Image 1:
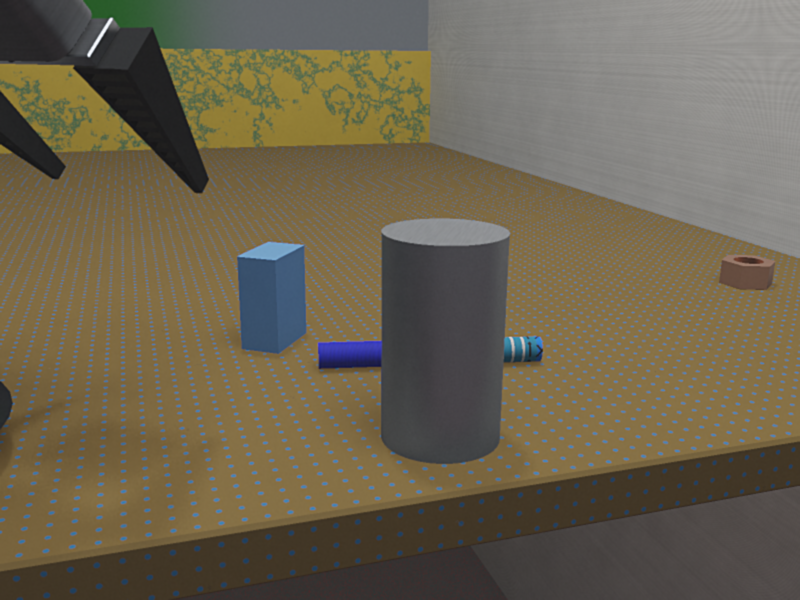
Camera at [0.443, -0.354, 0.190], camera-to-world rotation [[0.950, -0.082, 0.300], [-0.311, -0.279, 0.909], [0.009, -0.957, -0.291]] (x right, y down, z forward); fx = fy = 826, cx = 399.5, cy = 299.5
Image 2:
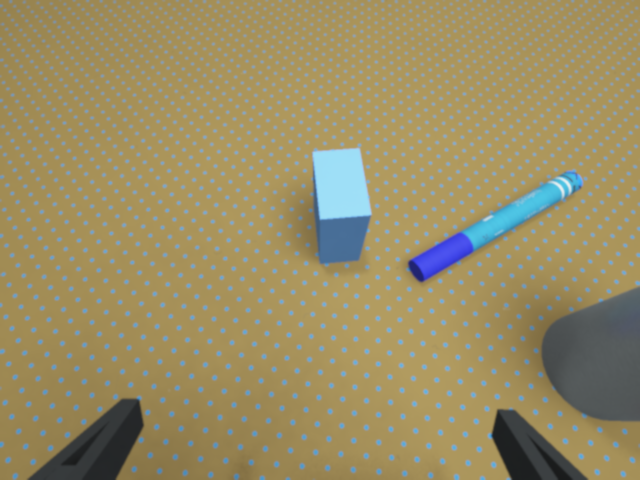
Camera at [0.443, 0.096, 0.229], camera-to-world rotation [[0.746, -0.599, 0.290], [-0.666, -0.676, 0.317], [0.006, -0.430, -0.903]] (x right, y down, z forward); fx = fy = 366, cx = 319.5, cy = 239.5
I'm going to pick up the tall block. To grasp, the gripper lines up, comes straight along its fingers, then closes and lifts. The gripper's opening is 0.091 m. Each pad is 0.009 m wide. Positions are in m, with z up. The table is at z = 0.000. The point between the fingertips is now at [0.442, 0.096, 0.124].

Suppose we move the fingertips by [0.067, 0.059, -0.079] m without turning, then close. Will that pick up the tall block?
No.

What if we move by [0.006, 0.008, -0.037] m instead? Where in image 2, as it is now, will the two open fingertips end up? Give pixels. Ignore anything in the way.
[188, 383] and [441, 390]

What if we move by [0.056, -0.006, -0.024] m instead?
[319, 312] and [574, 319]

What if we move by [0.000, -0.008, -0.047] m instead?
[208, 430] and [455, 437]
